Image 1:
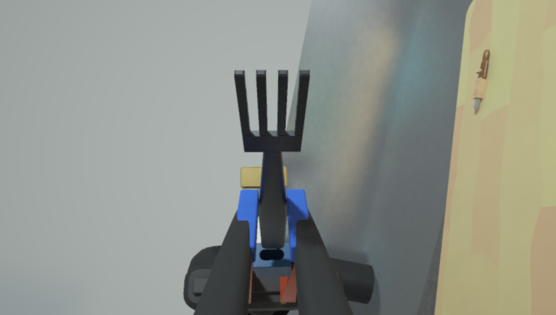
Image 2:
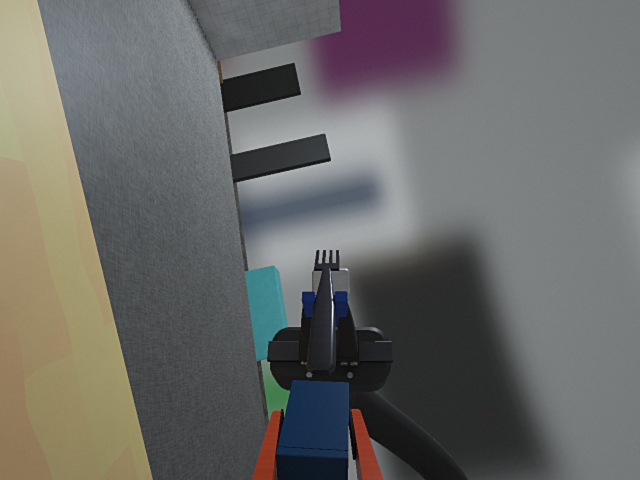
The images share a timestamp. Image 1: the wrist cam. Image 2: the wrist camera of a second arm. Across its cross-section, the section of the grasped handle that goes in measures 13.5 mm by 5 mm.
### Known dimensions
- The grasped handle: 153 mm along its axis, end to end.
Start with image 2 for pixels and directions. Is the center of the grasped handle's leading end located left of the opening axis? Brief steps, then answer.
Leading end at [320, 372], opening at [320, 395]
Gap along the axis ≈ 13.0 mm
Pushed straight in, it lands at [318, 391]
Its miss has a component of 3.5 px left
Scale that way ≈ 2.36 px/mm
Offset = 3.5 / 2.36 = 1.5 mm
=> Yes
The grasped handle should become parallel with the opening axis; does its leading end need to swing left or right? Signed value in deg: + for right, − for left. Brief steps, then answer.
Leading end at [320, 372]
50 mm back along its center line: [323, 316]
If it were straight, that would be at [326, 320]
The difference has a component of 3.5 px left
At about 1.75 px/mm, that's 3.5 / 1.75 = 2.0 mm
Its back end leans asin(2.0 / 50) = 2° that way, so its leading end points right
=> -2
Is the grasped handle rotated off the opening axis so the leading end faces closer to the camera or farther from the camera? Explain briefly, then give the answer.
Leading end at [320, 372]
50 mm back along its center line: [323, 316]
If it were straight, that would be at [326, 320]
The difference has a component of 3.7 px closer to the camera
At about 1.56 px/mm, that's 3.7 / 1.56 = 2.4 mm
Its back end leans asin(2.4 / 50) = 3° that way, so its leading end points farther from the camera
=> Farther
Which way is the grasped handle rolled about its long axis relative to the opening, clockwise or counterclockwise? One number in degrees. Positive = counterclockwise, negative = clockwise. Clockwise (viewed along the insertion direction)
-1
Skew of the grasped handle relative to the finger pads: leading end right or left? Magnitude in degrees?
0 deg
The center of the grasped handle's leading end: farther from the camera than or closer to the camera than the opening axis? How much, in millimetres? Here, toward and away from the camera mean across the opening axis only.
Closer, 2.0 mm
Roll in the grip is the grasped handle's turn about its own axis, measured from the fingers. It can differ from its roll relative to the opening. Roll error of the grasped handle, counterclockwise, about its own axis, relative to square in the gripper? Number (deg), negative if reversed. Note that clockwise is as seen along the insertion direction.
0
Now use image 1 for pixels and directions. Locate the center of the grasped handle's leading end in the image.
[272, 246]
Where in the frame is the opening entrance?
[271, 254]
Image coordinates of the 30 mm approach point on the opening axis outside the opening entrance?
[269, 243]
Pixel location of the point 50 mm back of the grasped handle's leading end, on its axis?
[272, 217]
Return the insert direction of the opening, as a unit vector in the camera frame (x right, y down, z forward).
[0.02, 0.43, 0.90]
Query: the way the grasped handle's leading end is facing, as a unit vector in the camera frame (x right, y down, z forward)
[-0.01, 0.48, 0.88]
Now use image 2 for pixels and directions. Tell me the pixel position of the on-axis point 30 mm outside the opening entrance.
[325, 355]
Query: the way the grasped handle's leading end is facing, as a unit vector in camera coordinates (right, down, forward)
[-0.05, 0.35, -0.94]
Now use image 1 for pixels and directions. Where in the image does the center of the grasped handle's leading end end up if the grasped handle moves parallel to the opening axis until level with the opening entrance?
[273, 251]
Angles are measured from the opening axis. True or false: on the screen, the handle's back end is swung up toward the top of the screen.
True
